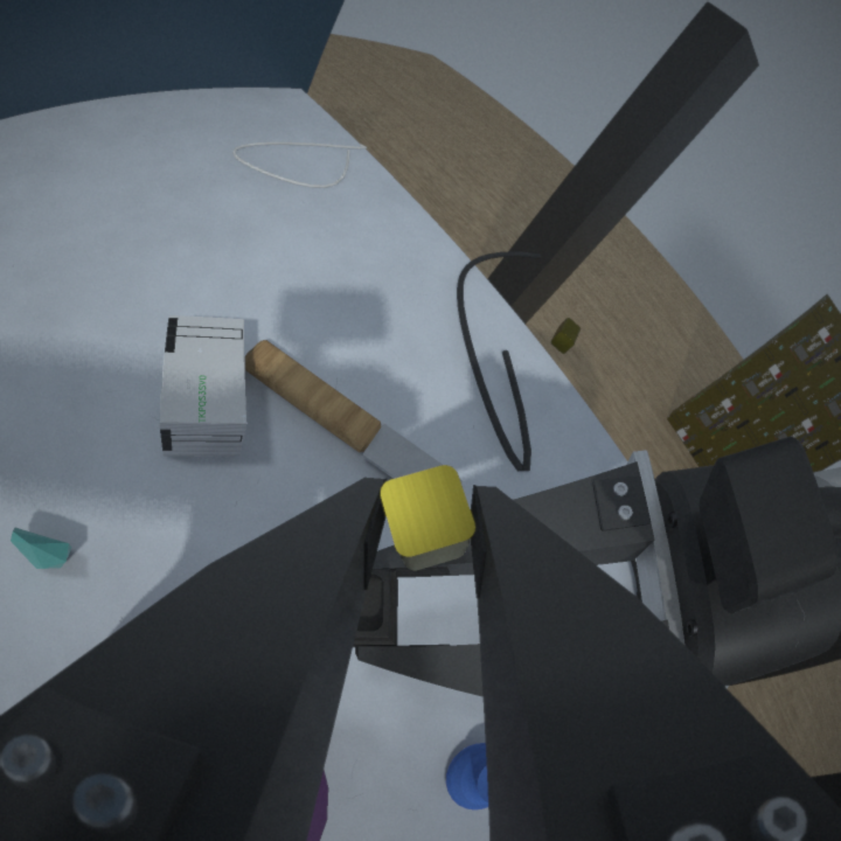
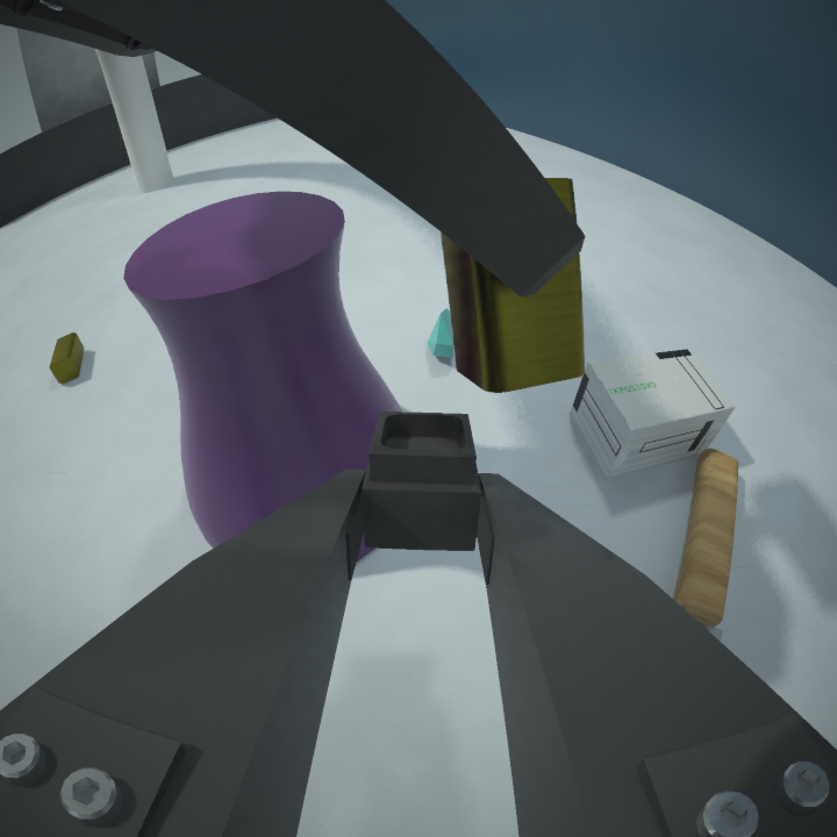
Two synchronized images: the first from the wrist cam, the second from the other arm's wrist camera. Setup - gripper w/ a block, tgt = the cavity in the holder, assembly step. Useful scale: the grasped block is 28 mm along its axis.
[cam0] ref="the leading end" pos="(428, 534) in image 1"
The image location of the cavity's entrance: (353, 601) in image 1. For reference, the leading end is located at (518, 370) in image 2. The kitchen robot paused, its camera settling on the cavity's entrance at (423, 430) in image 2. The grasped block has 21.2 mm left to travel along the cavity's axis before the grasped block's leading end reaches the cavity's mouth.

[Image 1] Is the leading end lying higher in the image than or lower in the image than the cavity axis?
higher

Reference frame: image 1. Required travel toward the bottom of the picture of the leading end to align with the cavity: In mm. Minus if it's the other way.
14.6

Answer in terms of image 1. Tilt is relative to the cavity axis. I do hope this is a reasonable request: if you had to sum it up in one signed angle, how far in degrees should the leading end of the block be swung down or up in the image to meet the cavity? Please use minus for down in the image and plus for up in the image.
-8°

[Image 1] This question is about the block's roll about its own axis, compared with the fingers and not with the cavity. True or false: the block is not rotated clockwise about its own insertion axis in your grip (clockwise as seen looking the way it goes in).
True

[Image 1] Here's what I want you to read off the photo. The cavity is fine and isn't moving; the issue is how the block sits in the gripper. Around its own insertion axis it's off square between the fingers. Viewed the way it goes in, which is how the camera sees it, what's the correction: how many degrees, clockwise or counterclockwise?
21 degrees clockwise

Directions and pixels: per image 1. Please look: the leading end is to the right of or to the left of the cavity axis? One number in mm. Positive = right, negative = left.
21.9

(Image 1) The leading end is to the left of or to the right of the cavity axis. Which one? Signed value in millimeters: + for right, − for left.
21.9

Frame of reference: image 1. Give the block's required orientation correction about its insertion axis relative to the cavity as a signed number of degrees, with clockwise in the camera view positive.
16°

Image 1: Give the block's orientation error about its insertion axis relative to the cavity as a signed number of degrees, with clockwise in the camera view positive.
-16°

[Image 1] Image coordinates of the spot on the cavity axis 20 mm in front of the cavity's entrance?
(343, 588)

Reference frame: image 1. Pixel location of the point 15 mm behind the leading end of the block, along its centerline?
(428, 522)

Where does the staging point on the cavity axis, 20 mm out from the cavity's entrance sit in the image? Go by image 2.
(426, 340)

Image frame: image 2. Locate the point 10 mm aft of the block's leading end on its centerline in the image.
(513, 307)

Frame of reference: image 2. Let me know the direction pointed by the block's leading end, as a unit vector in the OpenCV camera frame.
[0.13, 0.92, 0.37]

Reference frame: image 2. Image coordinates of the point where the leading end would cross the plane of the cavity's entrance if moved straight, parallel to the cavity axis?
(504, 486)

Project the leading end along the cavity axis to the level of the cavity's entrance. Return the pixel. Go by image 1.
(427, 556)

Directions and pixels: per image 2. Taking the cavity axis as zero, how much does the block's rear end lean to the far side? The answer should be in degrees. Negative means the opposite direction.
1
